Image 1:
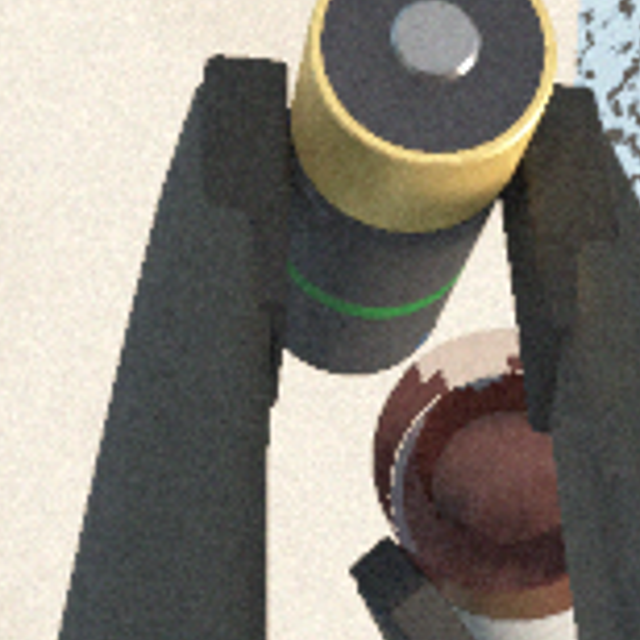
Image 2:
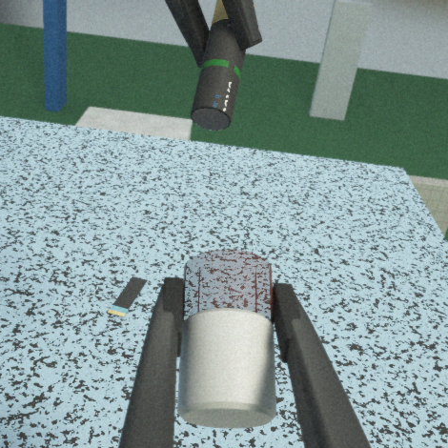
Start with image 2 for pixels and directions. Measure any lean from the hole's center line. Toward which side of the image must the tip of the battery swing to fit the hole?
Right

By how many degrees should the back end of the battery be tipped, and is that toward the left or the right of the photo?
10°, toward the left.

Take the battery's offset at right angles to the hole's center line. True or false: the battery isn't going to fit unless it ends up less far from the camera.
True

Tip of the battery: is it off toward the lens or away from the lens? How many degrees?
Away from the lens, 8°

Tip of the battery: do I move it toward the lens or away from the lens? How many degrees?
Toward the lens, 8°

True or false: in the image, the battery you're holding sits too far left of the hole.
True

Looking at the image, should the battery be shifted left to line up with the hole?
No

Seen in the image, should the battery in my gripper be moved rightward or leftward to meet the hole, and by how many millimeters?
Rightward, 6.1 mm
